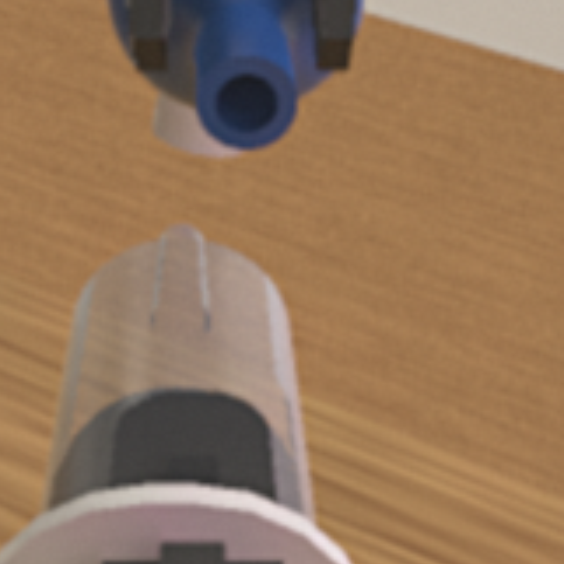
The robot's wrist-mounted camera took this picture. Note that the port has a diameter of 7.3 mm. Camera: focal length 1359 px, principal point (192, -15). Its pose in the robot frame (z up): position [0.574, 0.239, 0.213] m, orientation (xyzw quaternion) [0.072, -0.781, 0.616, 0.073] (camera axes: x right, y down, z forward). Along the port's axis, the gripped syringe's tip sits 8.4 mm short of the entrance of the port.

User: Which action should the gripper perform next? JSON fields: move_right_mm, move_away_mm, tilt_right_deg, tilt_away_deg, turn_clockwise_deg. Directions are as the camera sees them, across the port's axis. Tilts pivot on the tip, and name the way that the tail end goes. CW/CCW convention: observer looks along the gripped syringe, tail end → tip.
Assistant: {"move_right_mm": 7.8, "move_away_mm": -12.8, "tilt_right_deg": 0, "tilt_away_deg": 2, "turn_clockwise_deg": 0}
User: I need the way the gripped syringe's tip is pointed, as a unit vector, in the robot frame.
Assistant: [0.03, -1.00, 0.03]
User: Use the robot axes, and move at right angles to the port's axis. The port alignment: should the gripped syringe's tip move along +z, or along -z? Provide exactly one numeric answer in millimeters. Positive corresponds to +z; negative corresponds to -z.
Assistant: +14
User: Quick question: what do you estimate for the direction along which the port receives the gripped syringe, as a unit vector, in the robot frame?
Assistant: [0.04, -1.00, 0.07]
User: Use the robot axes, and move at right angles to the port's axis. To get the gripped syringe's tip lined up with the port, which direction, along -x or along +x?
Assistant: -x
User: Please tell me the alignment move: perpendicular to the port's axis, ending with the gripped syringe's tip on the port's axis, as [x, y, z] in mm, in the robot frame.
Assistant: [-4.6, 0.8, 14.3]
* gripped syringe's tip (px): (181, 243)
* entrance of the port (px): (246, 103)
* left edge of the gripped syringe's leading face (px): (160, 243)
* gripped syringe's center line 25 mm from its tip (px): (179, 363)
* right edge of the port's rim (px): (278, 102)
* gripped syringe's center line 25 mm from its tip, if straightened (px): (179, 373)
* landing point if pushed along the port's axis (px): (182, 208)
